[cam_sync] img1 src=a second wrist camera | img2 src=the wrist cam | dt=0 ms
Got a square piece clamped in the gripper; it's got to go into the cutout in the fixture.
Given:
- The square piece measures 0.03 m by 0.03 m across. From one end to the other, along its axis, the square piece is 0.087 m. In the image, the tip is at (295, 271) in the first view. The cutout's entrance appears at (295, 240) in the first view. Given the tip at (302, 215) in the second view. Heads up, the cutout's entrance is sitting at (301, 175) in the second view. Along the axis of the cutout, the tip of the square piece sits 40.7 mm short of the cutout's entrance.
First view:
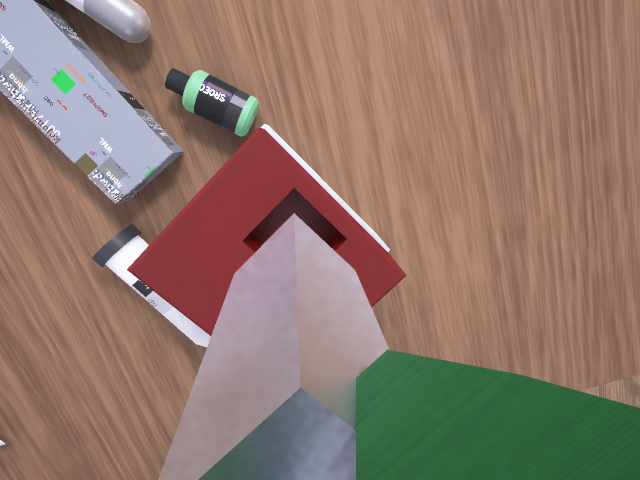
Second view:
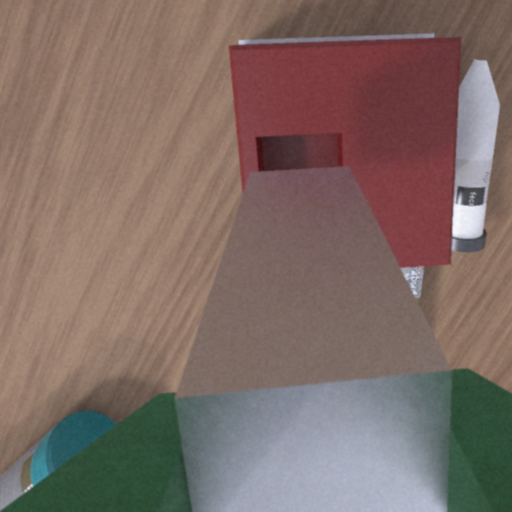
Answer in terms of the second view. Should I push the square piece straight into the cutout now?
Yes. It's lined up and straight, so slide it straight in.
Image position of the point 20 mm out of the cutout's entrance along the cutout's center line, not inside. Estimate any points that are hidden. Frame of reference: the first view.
(295, 253)
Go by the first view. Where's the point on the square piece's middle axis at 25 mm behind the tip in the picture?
(296, 304)
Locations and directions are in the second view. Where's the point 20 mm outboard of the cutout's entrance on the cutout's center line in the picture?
(301, 192)
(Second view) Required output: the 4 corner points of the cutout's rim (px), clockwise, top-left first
(255, 136), (342, 132), (344, 212), (262, 217)
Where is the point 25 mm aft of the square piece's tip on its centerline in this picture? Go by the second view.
(305, 251)
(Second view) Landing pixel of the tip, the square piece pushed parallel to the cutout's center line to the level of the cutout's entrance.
(302, 176)
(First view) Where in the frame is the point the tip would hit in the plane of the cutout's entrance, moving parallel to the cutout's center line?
(294, 240)
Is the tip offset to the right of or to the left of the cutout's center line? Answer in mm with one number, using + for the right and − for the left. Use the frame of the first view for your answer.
-0.4
